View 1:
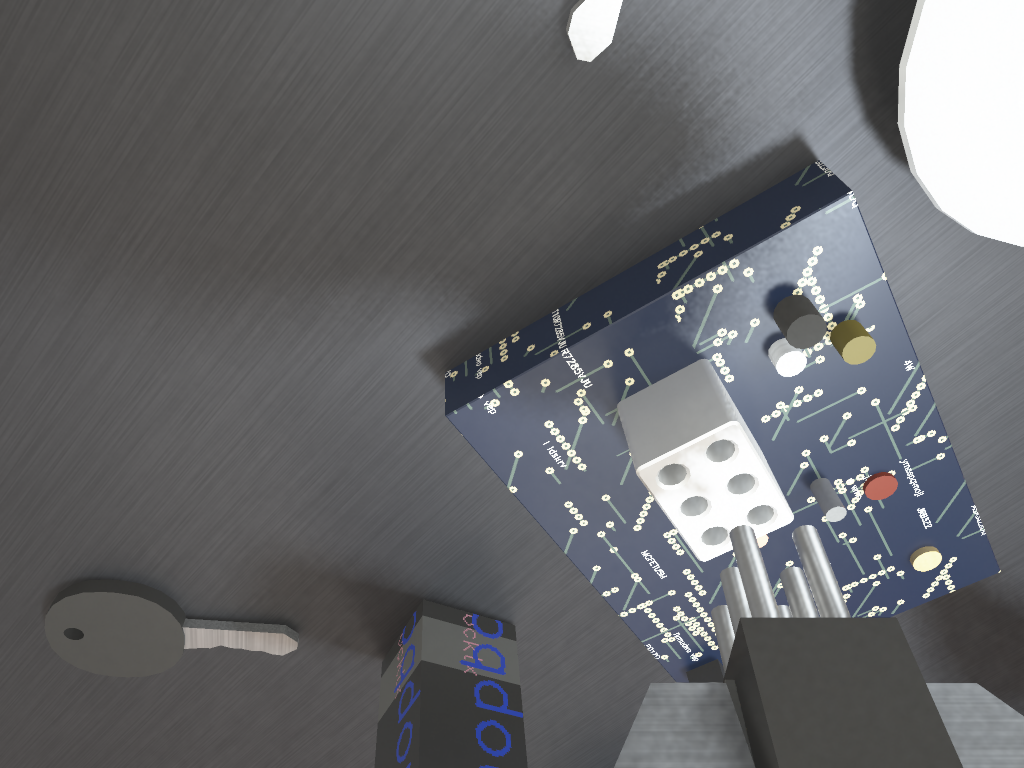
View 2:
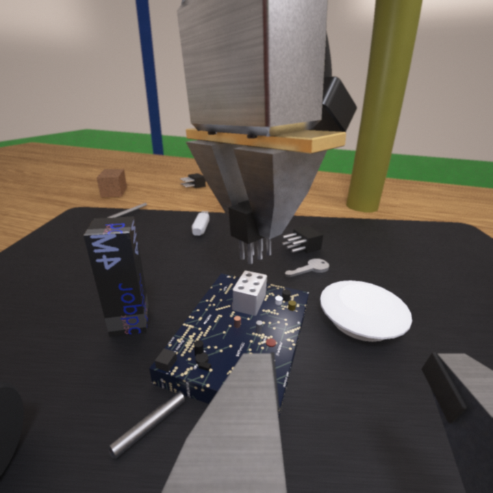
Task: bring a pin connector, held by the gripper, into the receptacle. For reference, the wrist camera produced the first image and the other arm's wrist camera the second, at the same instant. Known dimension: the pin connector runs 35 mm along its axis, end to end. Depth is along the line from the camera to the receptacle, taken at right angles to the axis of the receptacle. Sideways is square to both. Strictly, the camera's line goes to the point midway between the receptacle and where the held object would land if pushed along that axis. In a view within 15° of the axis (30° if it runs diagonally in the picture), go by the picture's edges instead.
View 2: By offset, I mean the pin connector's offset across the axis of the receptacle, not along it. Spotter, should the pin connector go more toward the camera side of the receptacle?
Yes

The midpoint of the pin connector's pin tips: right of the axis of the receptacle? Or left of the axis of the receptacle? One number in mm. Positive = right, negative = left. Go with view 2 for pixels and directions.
+3

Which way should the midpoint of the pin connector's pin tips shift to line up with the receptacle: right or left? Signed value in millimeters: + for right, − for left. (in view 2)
-3

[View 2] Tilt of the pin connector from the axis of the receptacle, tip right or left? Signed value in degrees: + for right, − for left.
+5

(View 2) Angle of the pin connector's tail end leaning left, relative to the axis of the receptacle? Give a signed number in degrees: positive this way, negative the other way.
+5

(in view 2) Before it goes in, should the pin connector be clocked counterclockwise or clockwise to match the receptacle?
counterclockwise

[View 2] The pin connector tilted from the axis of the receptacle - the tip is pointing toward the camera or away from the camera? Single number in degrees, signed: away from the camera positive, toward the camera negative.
-1

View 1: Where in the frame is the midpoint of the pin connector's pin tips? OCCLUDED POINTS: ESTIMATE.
(761, 574)

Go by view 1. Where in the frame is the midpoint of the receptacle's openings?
(718, 497)

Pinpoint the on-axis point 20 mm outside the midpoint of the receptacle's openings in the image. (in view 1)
(758, 598)

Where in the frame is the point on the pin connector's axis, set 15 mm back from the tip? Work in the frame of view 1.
(791, 674)

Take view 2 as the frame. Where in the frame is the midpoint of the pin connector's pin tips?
(255, 256)

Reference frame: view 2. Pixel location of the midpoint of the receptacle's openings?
(250, 282)

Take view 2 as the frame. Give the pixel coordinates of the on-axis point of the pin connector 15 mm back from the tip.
(254, 235)

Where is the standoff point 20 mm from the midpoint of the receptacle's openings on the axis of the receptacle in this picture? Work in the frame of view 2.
(251, 256)

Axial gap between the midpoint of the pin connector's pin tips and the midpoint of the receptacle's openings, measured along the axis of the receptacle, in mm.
19 mm

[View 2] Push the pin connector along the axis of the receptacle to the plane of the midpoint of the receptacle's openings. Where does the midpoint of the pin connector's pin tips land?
(254, 280)

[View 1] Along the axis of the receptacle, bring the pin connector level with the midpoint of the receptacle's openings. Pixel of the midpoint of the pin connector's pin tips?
(722, 480)

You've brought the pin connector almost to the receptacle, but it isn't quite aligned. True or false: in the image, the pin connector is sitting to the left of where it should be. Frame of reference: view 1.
False

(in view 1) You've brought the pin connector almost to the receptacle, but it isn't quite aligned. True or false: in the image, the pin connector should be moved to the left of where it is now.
True

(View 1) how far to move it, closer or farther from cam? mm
farther, 3 mm

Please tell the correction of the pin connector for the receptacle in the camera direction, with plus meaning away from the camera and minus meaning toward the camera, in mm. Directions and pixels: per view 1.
+3 mm
